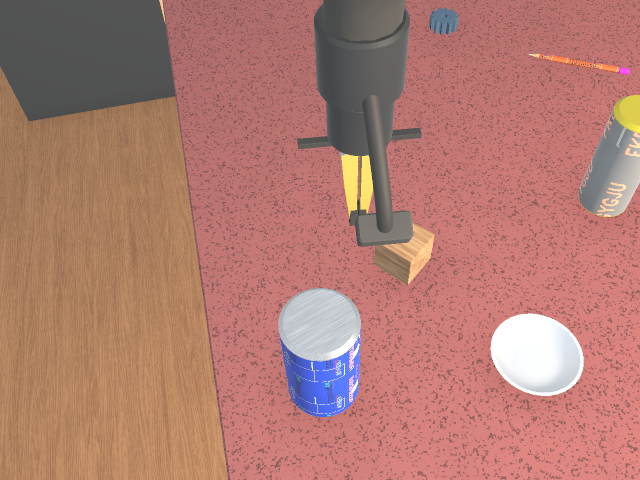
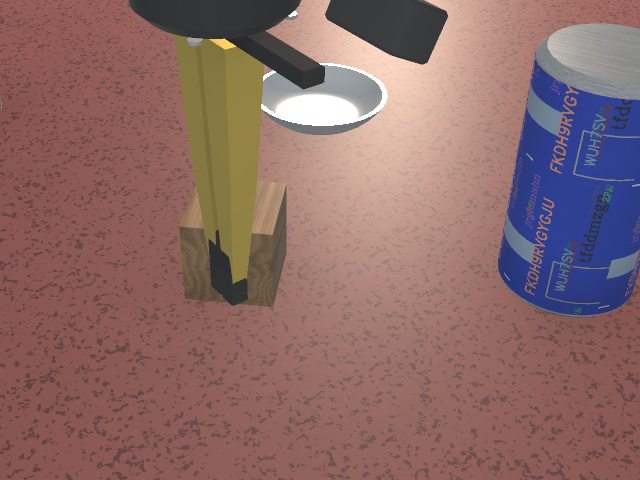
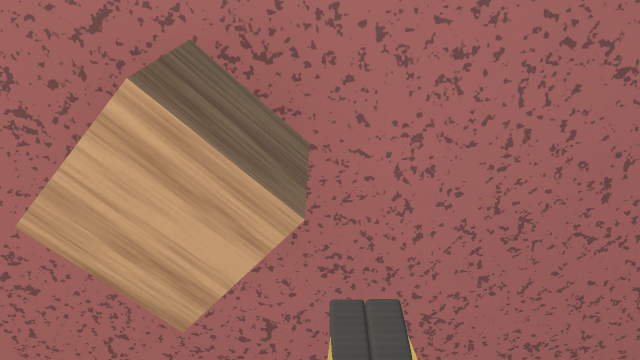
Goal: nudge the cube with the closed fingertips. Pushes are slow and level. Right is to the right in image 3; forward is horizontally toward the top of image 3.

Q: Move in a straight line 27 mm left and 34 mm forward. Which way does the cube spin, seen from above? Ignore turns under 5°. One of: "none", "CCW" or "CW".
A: CCW

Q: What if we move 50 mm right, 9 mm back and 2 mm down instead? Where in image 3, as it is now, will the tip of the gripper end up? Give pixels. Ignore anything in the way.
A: [550, 331]

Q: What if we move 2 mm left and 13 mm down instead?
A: [352, 277]

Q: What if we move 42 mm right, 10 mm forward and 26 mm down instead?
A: [502, 221]

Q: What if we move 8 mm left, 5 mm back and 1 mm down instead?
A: [332, 321]

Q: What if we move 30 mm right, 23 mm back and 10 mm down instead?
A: [460, 348]
